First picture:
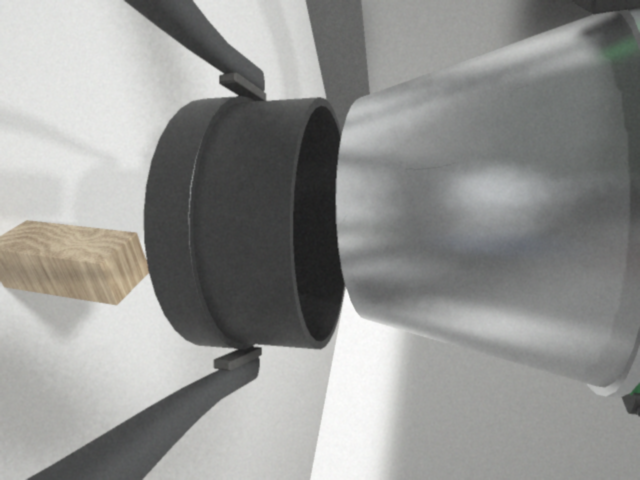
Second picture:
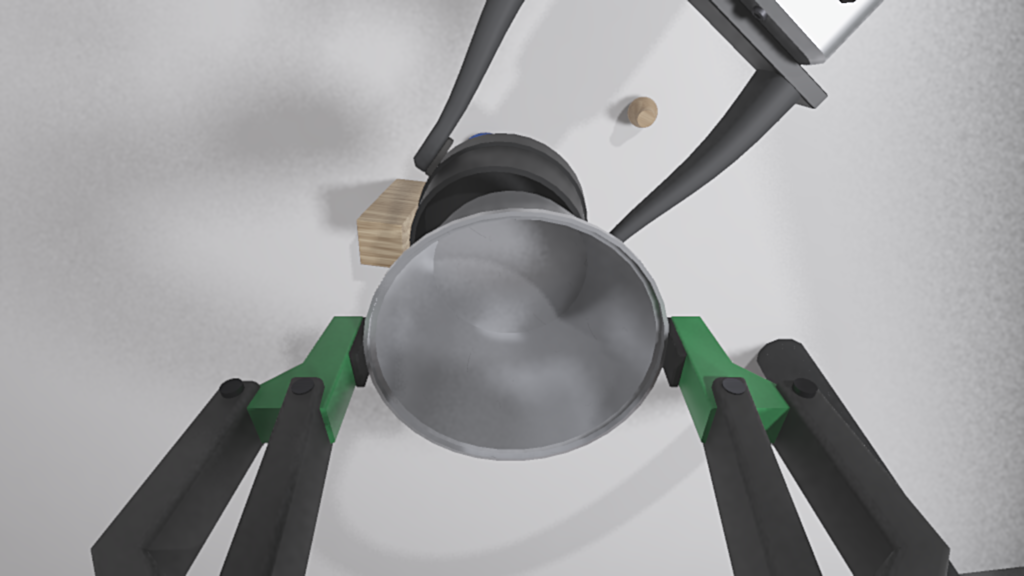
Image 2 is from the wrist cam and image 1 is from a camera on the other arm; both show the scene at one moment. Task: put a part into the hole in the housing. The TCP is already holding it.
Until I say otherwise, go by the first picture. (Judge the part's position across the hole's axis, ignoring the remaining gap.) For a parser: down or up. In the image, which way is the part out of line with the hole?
up
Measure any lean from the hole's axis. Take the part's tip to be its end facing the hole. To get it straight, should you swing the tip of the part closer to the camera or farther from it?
closer
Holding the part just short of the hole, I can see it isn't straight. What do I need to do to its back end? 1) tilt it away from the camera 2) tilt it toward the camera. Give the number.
1
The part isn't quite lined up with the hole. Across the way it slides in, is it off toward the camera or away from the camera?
toward
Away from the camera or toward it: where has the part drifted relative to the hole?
Toward it
